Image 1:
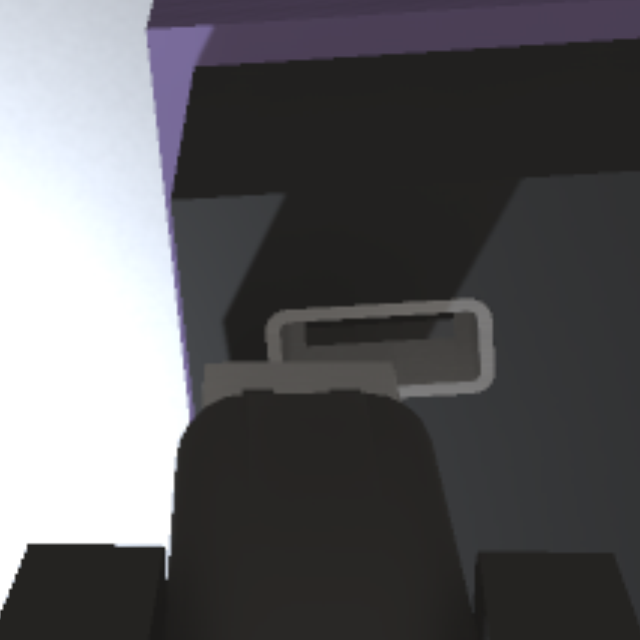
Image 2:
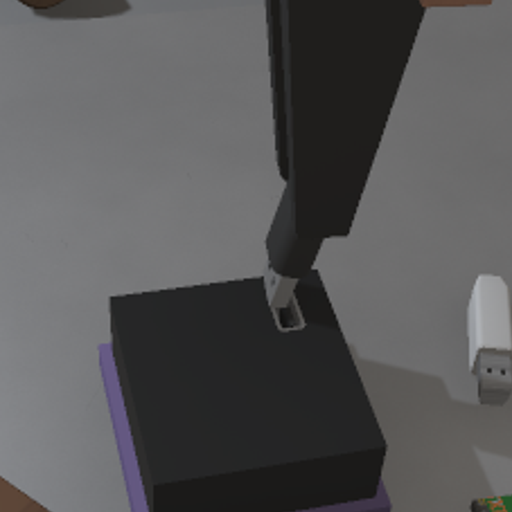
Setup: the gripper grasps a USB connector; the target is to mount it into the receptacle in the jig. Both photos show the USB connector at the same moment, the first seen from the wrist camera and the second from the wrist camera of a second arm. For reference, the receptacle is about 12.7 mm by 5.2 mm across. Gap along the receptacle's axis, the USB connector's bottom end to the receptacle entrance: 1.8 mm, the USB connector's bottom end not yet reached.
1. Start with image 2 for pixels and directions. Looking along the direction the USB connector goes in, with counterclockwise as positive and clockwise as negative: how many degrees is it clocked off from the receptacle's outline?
-5°
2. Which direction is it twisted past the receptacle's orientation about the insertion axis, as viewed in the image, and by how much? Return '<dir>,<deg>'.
clockwise,5
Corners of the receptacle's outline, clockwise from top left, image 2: (269, 292), (289, 290), (302, 326), (281, 329)
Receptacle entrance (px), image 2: (285, 309)
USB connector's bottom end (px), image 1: (298, 394)
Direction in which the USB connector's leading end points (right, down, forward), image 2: [-0.26, 0.60, 0.76]
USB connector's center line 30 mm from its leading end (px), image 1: (317, 629)
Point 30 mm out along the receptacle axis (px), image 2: (295, 218)
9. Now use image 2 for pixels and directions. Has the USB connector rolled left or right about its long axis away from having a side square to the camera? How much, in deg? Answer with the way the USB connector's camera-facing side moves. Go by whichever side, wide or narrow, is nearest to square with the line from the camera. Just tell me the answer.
Right, 24°
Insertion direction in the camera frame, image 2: [-0.06, 0.64, 0.77]
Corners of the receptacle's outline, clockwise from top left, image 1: (278, 322), (477, 310), (481, 380), (285, 392)
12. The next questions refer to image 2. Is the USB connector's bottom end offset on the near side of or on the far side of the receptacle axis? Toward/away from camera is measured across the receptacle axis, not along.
Far side
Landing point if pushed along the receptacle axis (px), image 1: (299, 379)
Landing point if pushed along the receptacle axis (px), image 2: (273, 295)
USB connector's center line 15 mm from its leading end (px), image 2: (290, 248)
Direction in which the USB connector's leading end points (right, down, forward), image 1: [-0.06, -0.14, 0.99]
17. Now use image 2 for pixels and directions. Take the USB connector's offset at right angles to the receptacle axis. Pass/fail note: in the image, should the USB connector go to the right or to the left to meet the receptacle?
To the right
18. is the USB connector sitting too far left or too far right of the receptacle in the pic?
too far left
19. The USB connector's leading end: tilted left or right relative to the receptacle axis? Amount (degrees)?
Left, 12°
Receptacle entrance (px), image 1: (380, 351)
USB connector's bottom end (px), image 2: (274, 290)
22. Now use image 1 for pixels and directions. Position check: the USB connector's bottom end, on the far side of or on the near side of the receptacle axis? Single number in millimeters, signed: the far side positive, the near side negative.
+2.1
